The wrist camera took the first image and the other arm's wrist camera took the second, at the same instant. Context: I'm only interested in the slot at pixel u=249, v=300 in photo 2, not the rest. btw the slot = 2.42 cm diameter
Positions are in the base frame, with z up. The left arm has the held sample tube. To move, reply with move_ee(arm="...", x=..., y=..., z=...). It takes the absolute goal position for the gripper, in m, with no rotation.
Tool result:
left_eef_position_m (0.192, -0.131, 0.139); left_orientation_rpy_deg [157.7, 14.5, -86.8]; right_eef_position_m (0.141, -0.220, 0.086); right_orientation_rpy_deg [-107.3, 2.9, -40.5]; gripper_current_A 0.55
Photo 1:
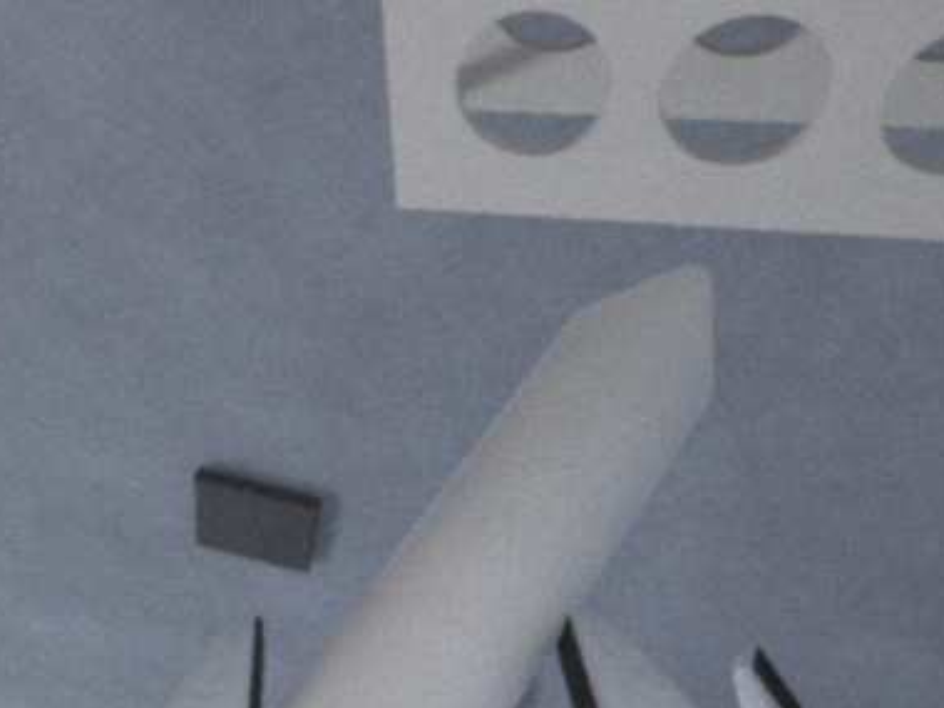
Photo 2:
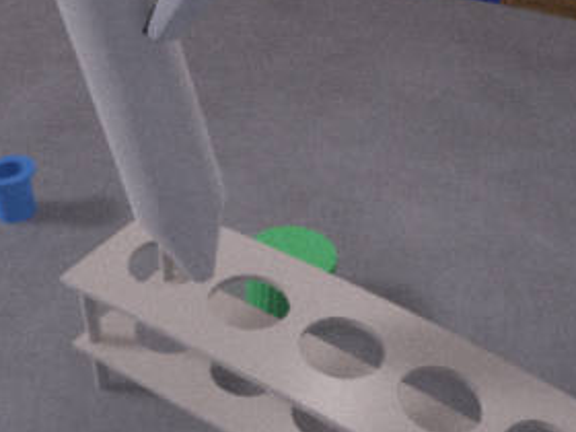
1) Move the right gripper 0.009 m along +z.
move_ee(arm="right", x=0.141, y=-0.220, z=0.095)
